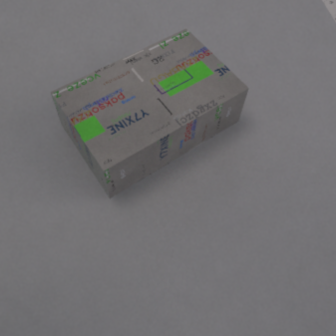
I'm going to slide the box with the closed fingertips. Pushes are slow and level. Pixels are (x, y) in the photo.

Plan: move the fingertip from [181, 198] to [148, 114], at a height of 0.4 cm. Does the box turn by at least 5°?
No

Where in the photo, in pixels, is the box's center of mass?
[150, 107]

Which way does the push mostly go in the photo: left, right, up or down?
up
